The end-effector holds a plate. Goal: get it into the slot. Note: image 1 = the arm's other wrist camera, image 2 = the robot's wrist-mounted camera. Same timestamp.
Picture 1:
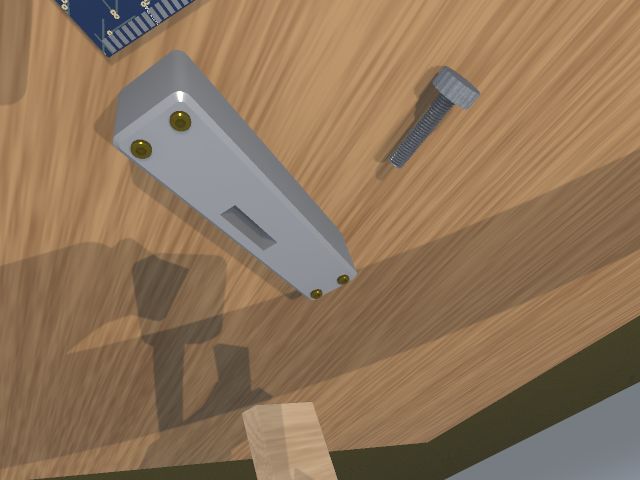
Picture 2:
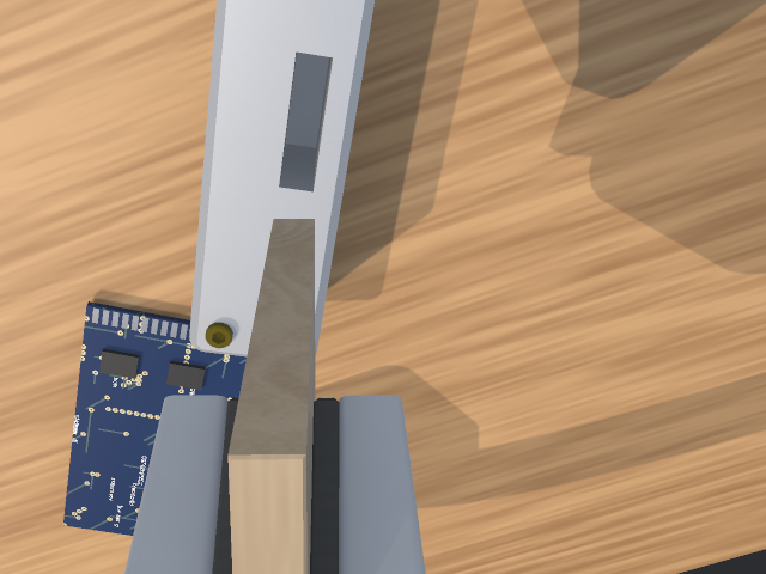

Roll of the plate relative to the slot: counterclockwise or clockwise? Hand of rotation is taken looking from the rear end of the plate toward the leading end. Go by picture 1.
counterclockwise
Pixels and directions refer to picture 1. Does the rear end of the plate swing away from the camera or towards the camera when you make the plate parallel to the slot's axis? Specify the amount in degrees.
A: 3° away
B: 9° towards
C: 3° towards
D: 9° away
B
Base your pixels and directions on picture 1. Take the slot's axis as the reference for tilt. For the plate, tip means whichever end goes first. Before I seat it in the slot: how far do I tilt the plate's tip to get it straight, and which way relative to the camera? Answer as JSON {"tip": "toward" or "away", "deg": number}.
{"tip": "away", "deg": 9}
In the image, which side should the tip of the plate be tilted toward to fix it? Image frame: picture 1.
Right
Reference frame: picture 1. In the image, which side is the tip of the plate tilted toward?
Left
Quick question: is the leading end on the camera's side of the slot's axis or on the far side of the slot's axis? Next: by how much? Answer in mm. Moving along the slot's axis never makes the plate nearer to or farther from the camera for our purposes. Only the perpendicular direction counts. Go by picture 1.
0 mm
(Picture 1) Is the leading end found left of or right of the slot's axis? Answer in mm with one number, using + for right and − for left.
-1
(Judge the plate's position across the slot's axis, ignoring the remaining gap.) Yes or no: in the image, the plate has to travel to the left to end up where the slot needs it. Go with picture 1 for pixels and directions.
No
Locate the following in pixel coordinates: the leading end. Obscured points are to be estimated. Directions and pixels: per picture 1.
(279, 406)
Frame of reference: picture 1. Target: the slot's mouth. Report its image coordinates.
(250, 229)
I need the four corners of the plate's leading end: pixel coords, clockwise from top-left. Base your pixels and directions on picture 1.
(241, 412), (255, 404), (312, 401), (299, 407)
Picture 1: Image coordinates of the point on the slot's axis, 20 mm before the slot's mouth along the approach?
(259, 278)
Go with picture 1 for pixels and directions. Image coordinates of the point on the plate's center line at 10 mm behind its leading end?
(292, 451)
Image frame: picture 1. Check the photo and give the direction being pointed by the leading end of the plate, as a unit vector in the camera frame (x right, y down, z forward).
[-0.33, -0.81, 0.49]
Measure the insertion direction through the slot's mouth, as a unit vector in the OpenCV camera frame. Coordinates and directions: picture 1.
[-0.24, -0.73, 0.64]
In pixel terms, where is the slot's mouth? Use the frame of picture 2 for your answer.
(305, 124)
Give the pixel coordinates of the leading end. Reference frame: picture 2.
(295, 314)
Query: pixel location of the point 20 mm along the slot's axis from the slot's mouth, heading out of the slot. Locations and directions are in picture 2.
(299, 174)
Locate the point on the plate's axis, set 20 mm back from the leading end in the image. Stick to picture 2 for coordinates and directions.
(288, 397)
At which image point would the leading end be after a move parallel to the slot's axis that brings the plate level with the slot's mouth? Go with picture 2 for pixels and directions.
(311, 126)
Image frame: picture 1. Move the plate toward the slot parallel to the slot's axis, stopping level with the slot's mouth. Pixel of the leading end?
(247, 230)
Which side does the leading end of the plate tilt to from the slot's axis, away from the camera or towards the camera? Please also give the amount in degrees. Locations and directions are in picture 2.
11° away
